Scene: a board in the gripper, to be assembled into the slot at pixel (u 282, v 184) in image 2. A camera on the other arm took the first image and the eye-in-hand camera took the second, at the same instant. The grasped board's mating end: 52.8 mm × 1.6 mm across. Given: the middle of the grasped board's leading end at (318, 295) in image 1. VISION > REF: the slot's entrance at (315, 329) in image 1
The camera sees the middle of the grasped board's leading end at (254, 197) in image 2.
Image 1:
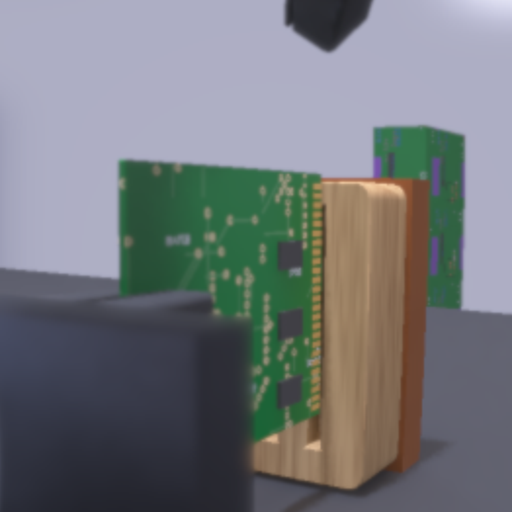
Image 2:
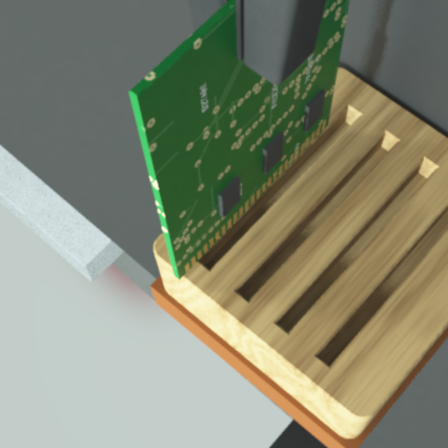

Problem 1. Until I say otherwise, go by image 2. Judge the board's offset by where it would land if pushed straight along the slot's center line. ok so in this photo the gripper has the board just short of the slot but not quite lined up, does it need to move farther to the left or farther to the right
farther to the right
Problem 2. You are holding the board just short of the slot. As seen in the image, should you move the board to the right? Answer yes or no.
Yes
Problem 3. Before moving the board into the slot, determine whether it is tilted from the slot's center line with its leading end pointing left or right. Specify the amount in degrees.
left, 1°
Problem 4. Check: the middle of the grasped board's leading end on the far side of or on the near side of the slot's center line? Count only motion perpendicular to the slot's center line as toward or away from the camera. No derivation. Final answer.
near side
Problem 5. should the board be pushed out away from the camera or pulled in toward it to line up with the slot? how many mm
pushed out away from the camera, 5.2 mm
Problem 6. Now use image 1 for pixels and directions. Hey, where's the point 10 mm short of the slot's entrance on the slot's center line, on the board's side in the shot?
(293, 336)
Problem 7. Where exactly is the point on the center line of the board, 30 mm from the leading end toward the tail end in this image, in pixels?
(242, 310)
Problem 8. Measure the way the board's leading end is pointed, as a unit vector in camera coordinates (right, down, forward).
[0.52, -0.08, 0.85]
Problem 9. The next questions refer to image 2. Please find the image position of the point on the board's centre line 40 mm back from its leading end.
(255, 83)
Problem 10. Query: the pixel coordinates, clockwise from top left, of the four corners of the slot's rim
(348, 106), (359, 114), (210, 269), (198, 259)
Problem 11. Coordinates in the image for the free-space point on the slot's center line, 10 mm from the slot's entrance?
(283, 160)
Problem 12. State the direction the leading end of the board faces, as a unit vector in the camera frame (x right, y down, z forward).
[0.00, 0.35, 0.94]
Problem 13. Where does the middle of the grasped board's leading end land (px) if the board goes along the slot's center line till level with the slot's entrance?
(254, 202)
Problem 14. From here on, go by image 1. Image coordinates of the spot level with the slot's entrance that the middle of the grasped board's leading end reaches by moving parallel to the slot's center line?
(322, 294)
